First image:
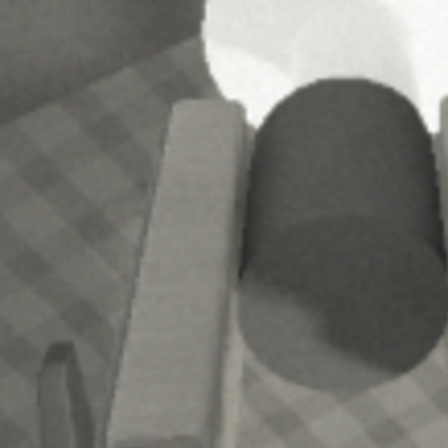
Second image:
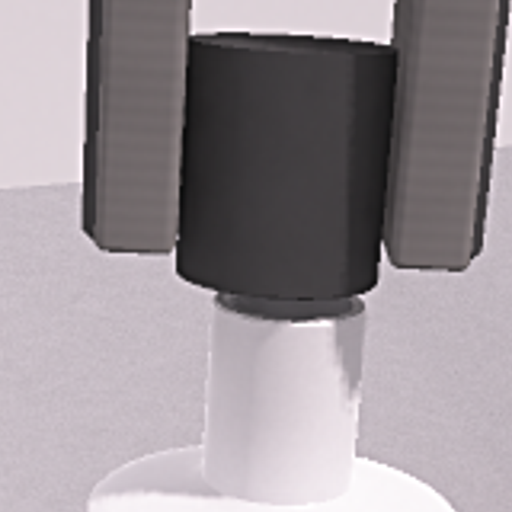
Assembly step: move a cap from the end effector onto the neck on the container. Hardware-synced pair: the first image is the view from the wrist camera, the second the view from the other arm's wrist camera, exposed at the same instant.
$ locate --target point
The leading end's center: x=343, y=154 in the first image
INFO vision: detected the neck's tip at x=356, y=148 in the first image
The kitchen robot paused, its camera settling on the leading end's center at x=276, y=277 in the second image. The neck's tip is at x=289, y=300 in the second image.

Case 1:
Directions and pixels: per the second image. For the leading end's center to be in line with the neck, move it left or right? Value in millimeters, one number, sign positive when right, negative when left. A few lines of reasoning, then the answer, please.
Leading end at x=276, y=277, neck at x=289, y=300
Gap along the axis ≈ 2.0 mm
Pushed straight on, it lands at x=274, y=297
Its miss has a component of 15.5 px left
Scale that way ≈ 10.22 px/mm
Offset = 15.5 / 10.22 = 1.5 mm
So: +1.5

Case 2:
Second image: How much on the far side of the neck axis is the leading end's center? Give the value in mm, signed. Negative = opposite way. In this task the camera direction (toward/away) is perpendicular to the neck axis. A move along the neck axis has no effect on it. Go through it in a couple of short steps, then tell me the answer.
The second image: leading end at x=276, y=277, neck at x=289, y=300
The first image: leading end at x=343, y=154, neck at x=356, y=148
Let g be the gap along the axis, d the offset away from the second image's camera, and s the offset to the right in the second image
s ≈ -1.5 mm
In the second image it looks 2.1 mm out along the axis: 0.96 g + 0.27 d = 2.1
In the first image it looks 0.5 mm out along the axis: 0.63 g - 0.78 d + 0.04 s = 0.5
Solving: g = 1.9 mm, d = 0.9 mm
So: +0.9

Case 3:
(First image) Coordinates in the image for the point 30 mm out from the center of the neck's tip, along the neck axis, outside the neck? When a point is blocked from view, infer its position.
x=361, y=375

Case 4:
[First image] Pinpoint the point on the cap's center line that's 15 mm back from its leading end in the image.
x=343, y=249

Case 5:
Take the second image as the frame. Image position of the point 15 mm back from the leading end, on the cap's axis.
x=287, y=122

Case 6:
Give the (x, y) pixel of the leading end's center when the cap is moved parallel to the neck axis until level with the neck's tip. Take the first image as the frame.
x=343, y=142

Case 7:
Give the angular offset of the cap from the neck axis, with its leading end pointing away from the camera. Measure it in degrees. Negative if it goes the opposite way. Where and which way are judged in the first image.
+3

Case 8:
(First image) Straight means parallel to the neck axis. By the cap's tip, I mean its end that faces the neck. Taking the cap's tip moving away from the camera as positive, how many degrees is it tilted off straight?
3°
